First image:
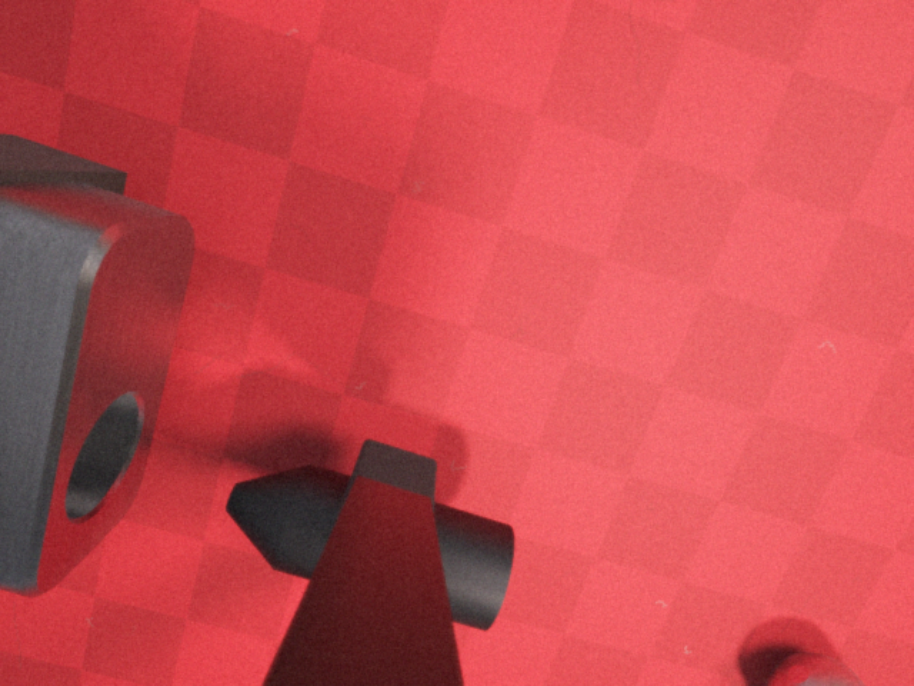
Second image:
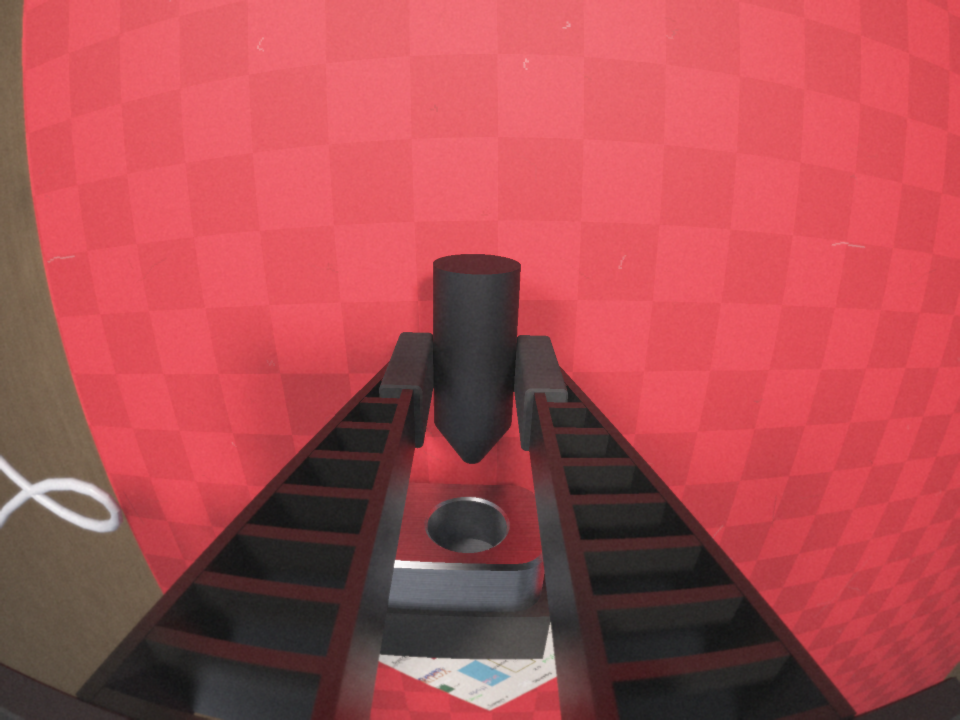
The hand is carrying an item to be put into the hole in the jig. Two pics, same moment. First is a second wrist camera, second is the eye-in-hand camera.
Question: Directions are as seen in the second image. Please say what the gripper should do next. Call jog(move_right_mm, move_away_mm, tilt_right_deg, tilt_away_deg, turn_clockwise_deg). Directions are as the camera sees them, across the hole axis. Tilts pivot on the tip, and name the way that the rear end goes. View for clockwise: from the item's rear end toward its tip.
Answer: jog(-1.1, -0.3, 0, 0, 0)
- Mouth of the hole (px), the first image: (108, 456)
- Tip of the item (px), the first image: (231, 496)
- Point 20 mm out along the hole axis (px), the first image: (209, 486)
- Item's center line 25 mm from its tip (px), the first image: (352, 533)
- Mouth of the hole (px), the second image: (467, 523)
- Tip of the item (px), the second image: (471, 458)
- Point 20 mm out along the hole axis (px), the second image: (467, 471)
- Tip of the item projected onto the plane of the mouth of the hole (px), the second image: (470, 522)
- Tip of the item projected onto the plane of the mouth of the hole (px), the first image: (108, 460)

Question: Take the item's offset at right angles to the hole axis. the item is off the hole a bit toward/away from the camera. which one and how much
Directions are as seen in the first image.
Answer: away, 0.8 mm

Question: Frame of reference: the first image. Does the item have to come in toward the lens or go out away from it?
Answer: in
